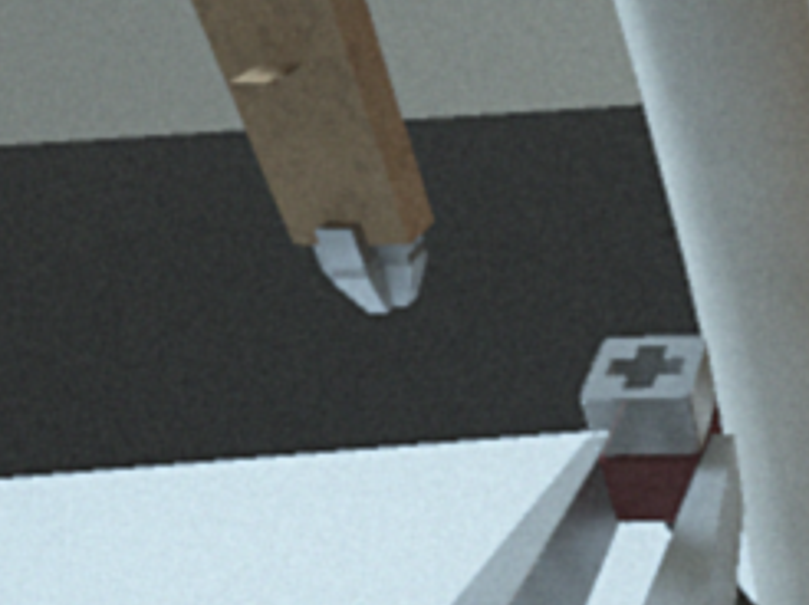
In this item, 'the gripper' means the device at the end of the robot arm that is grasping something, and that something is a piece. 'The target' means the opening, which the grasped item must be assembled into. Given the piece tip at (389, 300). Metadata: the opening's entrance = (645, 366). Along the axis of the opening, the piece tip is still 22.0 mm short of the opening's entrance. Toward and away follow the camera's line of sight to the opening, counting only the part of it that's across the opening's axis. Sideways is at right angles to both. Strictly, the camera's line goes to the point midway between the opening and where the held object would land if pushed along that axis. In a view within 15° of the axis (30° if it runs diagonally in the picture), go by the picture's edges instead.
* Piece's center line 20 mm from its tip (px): (332, 144)
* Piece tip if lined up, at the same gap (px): (614, 231)
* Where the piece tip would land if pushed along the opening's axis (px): (444, 440)

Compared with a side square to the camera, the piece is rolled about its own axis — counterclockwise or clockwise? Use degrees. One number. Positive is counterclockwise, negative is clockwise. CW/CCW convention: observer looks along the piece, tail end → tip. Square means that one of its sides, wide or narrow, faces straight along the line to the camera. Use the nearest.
-34

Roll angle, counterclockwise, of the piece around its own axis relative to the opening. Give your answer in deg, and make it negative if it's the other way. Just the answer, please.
-4

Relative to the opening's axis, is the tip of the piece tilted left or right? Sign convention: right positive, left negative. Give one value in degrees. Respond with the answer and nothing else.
-1

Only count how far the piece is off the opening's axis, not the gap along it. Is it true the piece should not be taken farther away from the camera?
No

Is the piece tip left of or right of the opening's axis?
Left

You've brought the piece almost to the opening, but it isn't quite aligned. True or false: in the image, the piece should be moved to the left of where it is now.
False
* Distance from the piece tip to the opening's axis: 29 mm
